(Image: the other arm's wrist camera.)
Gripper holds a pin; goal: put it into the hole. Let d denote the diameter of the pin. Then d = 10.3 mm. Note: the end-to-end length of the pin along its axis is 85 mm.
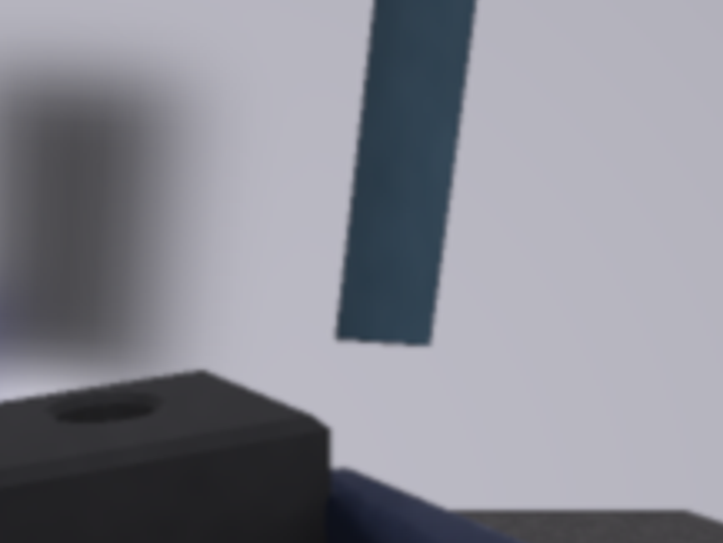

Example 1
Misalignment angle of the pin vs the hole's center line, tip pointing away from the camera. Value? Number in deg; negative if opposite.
-11
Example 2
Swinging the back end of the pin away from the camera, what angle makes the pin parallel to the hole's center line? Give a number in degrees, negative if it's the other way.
-11
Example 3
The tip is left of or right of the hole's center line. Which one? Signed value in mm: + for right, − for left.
29
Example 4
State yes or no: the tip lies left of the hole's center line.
No
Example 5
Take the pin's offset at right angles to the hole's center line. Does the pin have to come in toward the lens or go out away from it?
in
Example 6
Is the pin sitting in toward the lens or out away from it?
out
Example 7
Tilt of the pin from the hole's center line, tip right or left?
Left
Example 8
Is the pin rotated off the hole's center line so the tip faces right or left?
Left
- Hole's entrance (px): (104, 406)
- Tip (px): (382, 343)
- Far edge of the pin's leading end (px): (375, 343)
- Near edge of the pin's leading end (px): (389, 343)
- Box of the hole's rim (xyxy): [53, 394, 156, 420]
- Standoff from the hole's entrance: 2 mm
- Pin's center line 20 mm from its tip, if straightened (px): (385, 146)
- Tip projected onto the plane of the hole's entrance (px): (381, 361)
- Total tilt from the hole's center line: 13°
